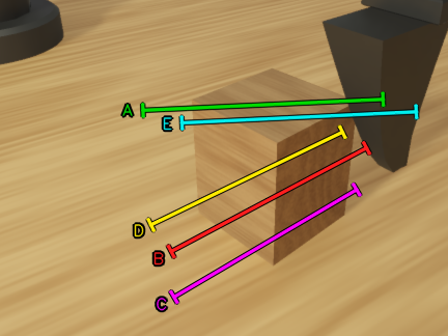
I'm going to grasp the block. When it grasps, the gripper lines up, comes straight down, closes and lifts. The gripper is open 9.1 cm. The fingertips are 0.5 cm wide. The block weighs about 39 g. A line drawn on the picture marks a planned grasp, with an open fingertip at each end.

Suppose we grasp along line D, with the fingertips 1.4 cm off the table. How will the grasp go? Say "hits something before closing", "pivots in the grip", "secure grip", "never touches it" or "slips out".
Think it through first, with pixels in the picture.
Open fingertips: (151, 224) and (342, 132)
Way in: clear.
The fingers overlap it by 3.2 cm from their tips.
Width at the pads: 3.7 cm
Once gripped, the pads press on it head-on.
Weight: about 39 g
Center of mass: (272, 160), 0.8 cm horizontally from the middle of where it's gripped
The pads can hold that.
Answer: secure grip
